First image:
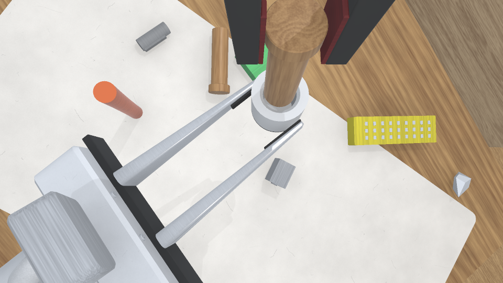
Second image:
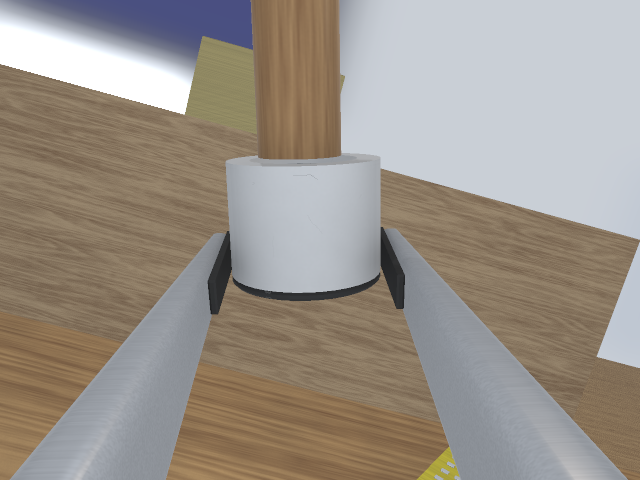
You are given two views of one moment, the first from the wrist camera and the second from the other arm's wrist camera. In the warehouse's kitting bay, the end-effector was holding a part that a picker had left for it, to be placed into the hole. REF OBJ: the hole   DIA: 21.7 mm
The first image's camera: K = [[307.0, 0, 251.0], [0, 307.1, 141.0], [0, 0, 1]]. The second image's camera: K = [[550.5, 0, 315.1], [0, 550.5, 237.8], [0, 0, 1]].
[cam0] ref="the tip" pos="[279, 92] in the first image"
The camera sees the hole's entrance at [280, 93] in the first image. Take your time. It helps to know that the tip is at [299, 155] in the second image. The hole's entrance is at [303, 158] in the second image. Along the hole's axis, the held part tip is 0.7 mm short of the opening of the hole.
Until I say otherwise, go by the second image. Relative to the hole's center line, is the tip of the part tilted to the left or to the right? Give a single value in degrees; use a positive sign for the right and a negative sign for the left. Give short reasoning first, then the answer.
Tip at [299, 155]
30 mm back along its center line: [295, 22]
If it were straight, that would be at [295, 22]
The difference has a component of 0.0 px to the left
At about 4.43 px/mm, that's 0.0 / 4.43 = 0.0 mm
Its back end leans asin(0.0 / 30) = 0° that way
So: 0
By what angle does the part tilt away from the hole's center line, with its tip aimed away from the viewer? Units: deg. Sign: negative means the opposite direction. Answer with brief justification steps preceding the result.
Tip at [299, 155]
30 mm back along its center line: [295, 22]
If it were straight, that would be at [295, 22]
The difference has a component of 0.0 px away from the viewer
At about 0.7 px/mm, that's 0.0 / 0.7 = 0.0 mm
Its back end leans asin(0.0 / 30) = 0° that way
So: 0
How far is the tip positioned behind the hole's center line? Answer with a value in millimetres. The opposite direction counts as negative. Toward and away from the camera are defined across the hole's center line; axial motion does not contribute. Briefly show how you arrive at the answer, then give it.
The second image: tip at [299, 155], hole at [303, 158]
The first image: tip at [279, 92], hole at [280, 93]
Let g be the gap along the axis, d the offset away from the second image's camera, and s the offset to the right in the second image
s ≈ -0.8 mm
In the second image it looks 0.7 mm out along the axis: 1.0 g + 0.08 d = 0.7
In the first image it looks 0.8 mm out along the axis: 0.37 g + 0.74 d - 0.57 s = 0.8
Solving: g = 0.7 mm, d = 0.1 mm
So: +0.1
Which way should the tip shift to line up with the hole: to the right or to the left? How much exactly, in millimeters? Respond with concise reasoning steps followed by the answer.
Tip at [299, 155], hole at [303, 158]
Gap along the axis ≈ 0.7 mm
Pushed straight in, it lands at [299, 158]
Its miss has a component of 3.5 px to the left
Scale that way ≈ 4.19 px/mm
Offset = 3.5 / 4.19 = 0.8 mm
So: 0.8 mm right
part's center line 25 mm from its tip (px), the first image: [283, 75]
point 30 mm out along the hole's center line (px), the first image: [285, 73]
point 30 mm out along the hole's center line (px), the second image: [299, 25]
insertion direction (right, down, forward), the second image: [0.02, 0.97, 0.23]
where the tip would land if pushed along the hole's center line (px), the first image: [279, 92]
